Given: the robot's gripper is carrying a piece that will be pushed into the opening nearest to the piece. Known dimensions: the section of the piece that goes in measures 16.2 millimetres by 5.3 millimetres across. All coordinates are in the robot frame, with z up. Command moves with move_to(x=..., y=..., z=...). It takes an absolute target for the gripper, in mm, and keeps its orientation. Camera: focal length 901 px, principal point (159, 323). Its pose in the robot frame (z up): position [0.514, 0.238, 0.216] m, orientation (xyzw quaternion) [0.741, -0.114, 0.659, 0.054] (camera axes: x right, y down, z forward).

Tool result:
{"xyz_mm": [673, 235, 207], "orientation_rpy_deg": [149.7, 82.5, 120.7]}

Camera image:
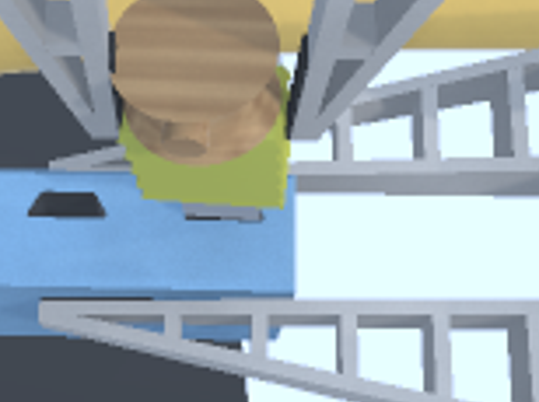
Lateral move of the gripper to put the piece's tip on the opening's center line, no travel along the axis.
move_to(x=673, y=235, z=207)
